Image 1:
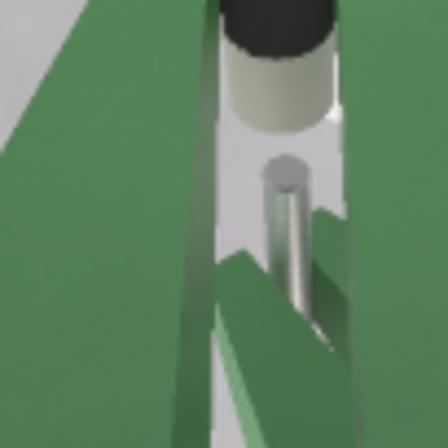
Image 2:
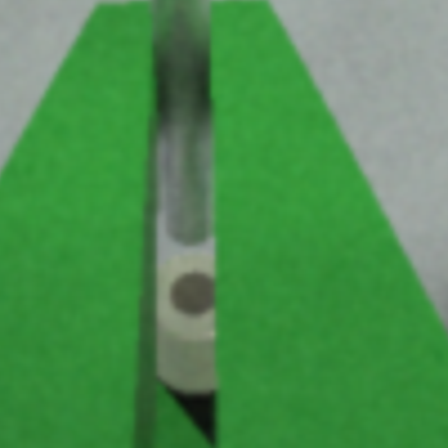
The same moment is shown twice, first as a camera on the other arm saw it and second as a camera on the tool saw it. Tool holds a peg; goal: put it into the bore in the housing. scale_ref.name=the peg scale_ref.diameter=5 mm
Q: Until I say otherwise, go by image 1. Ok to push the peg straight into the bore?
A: Yes. It's lined up and straight, so guide it straight in.
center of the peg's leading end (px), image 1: (285, 170)
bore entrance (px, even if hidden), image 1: (282, 94)
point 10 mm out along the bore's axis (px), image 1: (285, 162)
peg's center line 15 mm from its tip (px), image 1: (290, 261)
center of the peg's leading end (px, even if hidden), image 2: (190, 227)
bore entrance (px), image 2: (194, 293)
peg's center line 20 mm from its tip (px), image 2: (184, 90)
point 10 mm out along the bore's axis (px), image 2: (191, 235)
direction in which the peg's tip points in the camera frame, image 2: [0.02, 0.77, 0.63]
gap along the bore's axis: 11 mm
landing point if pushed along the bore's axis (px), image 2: (194, 293)
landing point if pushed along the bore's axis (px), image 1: (281, 94)
